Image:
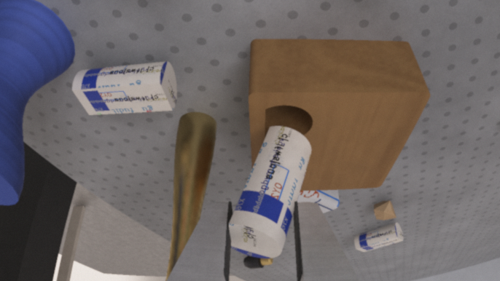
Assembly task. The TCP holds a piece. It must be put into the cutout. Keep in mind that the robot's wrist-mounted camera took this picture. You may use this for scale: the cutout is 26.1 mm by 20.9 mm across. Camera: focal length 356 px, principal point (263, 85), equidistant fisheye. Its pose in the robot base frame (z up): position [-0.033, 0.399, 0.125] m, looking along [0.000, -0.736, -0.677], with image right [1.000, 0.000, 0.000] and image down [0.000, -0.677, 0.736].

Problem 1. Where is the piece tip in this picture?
(284, 146)

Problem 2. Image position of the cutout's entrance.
(283, 124)

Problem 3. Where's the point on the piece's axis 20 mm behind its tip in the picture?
(271, 181)

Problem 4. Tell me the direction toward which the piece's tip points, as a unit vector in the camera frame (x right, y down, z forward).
[0.30, -0.60, 0.74]

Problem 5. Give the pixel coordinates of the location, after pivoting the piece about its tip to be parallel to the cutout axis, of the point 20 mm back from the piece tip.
(285, 187)

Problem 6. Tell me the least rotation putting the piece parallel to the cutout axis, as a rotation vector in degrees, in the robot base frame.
[8, 17, 0]

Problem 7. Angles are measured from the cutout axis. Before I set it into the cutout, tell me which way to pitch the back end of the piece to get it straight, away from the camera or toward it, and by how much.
Away from the camera by 9.6°

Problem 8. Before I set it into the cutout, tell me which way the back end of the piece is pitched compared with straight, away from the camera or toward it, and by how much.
Toward the camera by 9.6°

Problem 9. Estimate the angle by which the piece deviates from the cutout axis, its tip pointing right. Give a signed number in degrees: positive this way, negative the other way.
+16.6

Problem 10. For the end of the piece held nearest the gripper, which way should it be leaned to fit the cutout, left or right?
right

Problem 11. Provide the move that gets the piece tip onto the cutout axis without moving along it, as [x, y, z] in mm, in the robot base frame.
[-0.5, 5.7, 0.0]

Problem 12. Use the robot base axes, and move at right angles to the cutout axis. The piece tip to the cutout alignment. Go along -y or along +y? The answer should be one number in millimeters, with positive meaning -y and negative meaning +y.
-5.7

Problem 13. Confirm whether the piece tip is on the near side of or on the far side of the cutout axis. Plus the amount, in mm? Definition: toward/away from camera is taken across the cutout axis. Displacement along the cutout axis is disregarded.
5.7 mm to the far side

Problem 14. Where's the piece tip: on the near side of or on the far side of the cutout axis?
Far side

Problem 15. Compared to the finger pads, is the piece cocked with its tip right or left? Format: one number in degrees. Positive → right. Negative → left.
+17.2

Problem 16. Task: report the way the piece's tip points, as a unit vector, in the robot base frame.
[0.30, -0.14, -0.94]

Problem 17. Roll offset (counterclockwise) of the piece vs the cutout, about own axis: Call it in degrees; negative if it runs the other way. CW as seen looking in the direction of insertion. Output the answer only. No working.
0.0
